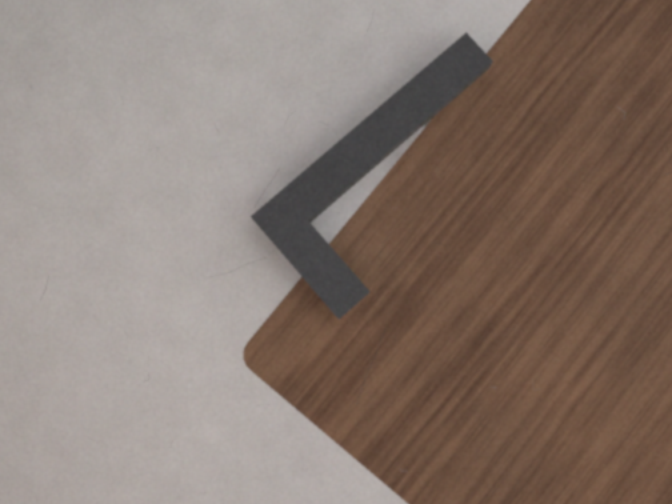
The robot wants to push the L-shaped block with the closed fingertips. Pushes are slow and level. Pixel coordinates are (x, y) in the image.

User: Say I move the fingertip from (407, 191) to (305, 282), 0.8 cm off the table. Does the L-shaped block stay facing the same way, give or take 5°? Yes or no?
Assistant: No
